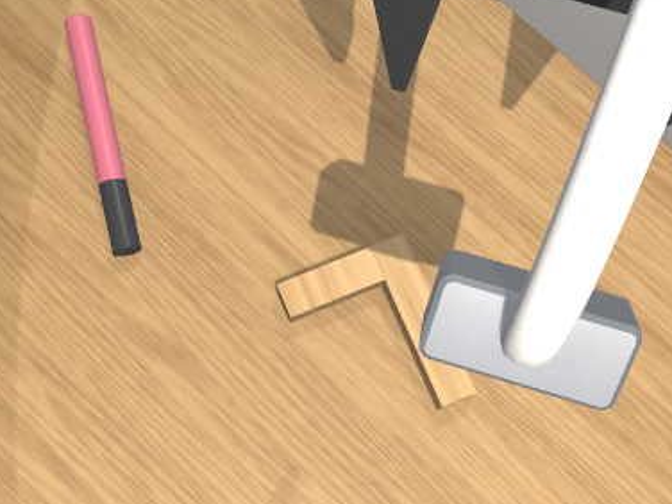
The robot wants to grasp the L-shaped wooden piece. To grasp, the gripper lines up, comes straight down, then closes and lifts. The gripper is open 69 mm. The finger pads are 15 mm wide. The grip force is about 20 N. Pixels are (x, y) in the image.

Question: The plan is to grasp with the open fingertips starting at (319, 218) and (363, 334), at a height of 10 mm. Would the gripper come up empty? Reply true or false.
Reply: false
